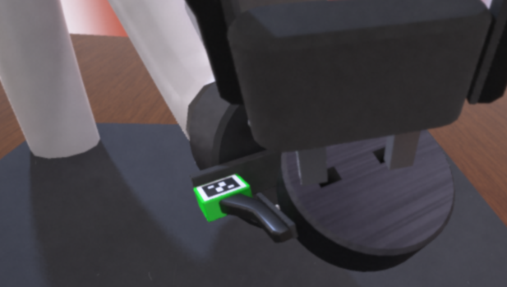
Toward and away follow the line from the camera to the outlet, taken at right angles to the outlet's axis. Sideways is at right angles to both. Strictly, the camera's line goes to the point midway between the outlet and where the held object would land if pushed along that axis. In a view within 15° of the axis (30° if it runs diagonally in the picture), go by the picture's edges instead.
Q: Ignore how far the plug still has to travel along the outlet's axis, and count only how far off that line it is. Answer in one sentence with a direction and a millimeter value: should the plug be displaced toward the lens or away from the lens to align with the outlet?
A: It should be displaced 13 mm away from the lens.
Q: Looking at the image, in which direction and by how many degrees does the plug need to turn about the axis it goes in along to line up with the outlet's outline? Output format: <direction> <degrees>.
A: counterclockwise 19
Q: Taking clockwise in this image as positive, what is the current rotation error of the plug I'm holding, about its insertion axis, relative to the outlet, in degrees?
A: +19°
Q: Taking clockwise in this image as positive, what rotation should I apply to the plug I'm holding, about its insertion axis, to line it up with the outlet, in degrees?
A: -19°
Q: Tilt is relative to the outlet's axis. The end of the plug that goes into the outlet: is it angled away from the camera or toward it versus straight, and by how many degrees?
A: Toward the camera, 3°
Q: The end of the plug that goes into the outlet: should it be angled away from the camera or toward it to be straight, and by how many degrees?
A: Away from the camera, 3°
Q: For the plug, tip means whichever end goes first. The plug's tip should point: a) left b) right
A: a
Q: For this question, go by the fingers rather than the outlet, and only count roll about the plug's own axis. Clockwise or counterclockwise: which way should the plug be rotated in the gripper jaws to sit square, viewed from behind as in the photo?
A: Clockwise
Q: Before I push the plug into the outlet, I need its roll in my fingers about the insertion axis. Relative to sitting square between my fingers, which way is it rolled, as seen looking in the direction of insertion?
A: Counterclockwise
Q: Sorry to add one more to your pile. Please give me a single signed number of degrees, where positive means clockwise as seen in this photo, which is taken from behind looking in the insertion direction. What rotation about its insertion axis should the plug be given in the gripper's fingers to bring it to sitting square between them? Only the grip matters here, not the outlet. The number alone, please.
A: 13
